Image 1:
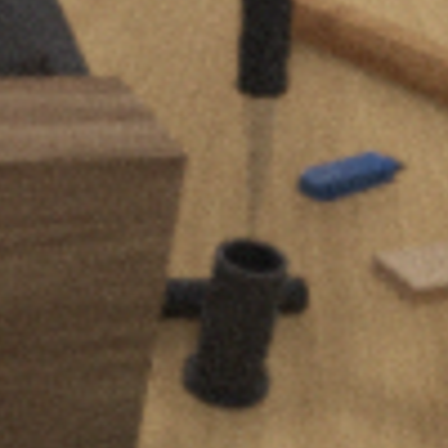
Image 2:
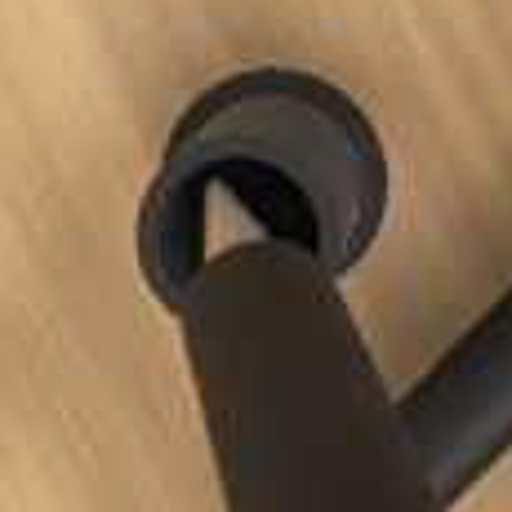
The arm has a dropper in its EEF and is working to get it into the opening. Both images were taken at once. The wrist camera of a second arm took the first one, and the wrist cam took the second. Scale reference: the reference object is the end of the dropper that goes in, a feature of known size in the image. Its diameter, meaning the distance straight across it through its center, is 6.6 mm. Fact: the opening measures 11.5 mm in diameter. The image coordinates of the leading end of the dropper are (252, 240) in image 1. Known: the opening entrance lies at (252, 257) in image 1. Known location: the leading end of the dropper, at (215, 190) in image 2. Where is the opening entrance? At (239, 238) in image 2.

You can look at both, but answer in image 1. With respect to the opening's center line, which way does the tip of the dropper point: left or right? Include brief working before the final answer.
Tip at (252, 240)
30 mm back along its center line: (262, 77)
If it were straight, that would be at (284, 88)
The difference has a component of 24.4 px left
At about 5.75 px/mm, that's 24.4 / 5.75 = 4.2 mm
Its back end leans asin(4.2 / 30) = 8° that way, so its tip points right
Final answer: right
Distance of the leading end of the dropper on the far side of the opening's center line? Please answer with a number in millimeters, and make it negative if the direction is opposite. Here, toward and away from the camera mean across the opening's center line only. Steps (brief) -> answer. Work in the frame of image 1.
Tip at (252, 240), opening at (252, 257)
Gap along the axis ≈ 5.9 mm
Pushed straight in, it lands at (247, 267)
Its miss has a component of 11.0 px toward the camera
Scale that way ≈ 2.61 px/mm
Offset = 11.0 / 2.61 = 4.2 mm
Final answer: -4.2
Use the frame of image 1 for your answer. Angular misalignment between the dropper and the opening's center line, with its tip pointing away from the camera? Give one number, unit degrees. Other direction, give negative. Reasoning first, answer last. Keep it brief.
If it were straight, the dropper would be seen about 62° from end-on
It's seen about 73° from end-on
Its back end leans 73 - 62 = 11° away from the camera, so its tip points toward the camera
Final answer: -11
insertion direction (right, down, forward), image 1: [-0.15, 0.87, 0.47]
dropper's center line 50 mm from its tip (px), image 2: (313, 459)
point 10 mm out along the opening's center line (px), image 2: (223, 262)
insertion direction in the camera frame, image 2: [0.03, -0.26, 0.96]
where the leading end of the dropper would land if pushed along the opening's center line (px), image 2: (225, 179)
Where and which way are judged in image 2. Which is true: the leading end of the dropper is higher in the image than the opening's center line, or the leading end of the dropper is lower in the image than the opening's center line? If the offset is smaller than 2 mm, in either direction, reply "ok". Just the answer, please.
higher
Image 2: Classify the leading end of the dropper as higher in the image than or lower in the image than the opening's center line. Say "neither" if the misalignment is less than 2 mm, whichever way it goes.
higher
